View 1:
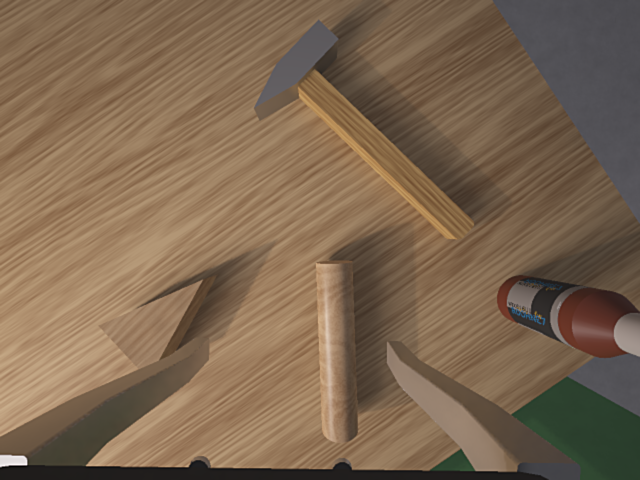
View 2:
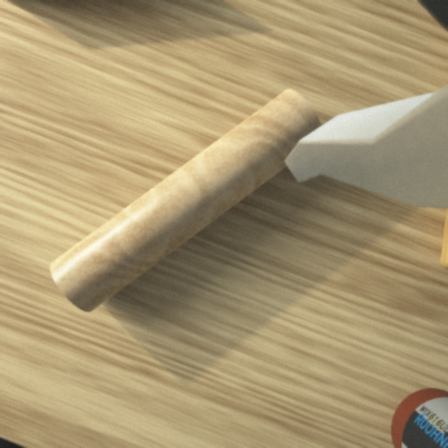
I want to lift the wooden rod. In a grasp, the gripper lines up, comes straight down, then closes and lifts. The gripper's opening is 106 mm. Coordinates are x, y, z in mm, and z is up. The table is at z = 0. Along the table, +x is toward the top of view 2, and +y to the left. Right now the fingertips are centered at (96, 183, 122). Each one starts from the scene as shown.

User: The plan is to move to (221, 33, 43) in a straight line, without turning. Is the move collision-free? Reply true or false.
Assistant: true

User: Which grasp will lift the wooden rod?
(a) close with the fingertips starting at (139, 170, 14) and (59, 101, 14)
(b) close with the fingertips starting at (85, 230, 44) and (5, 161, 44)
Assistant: (a)
